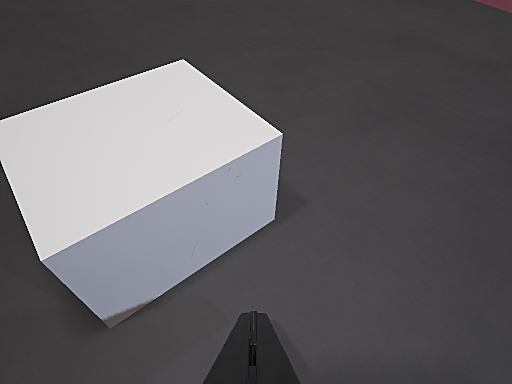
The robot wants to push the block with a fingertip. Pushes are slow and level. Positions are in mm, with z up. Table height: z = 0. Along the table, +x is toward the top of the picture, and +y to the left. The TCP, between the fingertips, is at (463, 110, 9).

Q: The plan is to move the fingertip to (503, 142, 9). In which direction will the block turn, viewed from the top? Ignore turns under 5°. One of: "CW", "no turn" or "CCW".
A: no turn

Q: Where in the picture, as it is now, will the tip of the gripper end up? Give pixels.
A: (176, 219)

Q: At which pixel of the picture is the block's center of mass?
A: (150, 178)
